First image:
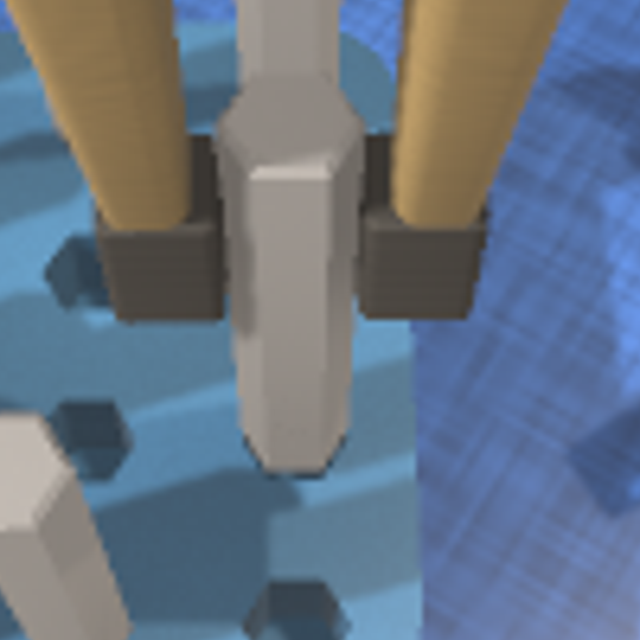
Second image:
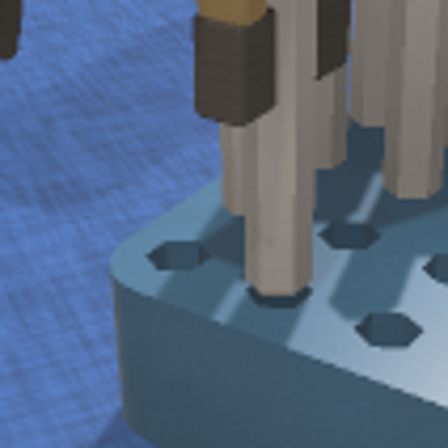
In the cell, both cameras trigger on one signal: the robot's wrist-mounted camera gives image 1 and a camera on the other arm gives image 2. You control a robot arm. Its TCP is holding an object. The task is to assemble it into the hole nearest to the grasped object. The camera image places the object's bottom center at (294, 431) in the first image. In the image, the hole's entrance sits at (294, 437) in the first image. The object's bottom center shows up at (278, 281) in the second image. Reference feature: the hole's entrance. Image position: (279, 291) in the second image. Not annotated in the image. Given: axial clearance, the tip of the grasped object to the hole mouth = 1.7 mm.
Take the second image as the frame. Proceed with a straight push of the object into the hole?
Yes. It's lined up and straight, so push it straight in.
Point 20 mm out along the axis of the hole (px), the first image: (293, 342)
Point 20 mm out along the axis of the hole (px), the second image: (279, 169)
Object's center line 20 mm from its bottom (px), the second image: (278, 159)
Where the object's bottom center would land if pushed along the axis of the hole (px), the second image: (278, 291)
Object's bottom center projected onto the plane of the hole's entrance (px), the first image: (294, 438)
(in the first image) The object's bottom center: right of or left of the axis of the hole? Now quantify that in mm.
0.0 mm
